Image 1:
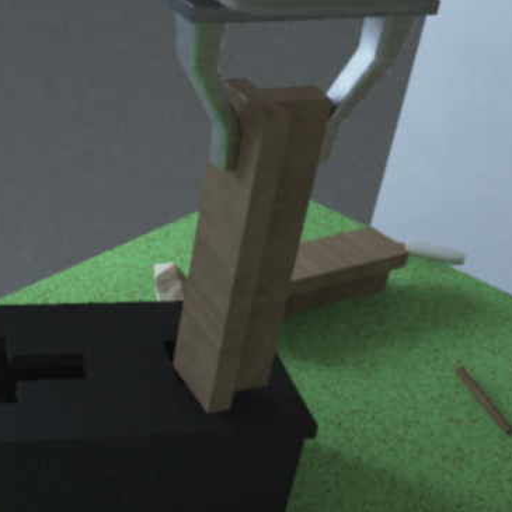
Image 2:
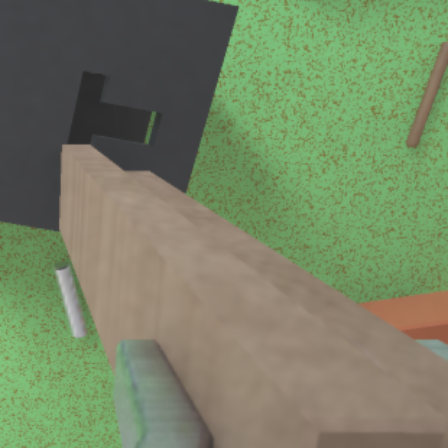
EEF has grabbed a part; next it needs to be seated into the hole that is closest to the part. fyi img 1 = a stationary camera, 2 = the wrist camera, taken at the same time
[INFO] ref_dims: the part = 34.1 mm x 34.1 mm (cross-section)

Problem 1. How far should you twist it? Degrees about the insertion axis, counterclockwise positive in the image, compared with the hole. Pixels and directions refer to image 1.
-10
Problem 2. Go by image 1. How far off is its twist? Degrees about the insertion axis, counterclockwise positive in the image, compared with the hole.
+10
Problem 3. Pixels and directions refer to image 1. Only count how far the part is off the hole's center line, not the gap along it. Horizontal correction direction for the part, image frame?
left
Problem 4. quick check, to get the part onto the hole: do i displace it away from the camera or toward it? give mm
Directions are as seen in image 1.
away from the camera, 23.4 mm
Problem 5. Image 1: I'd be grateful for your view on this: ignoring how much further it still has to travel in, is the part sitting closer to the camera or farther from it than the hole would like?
closer
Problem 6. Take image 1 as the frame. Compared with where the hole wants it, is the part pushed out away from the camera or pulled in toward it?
Pulled in
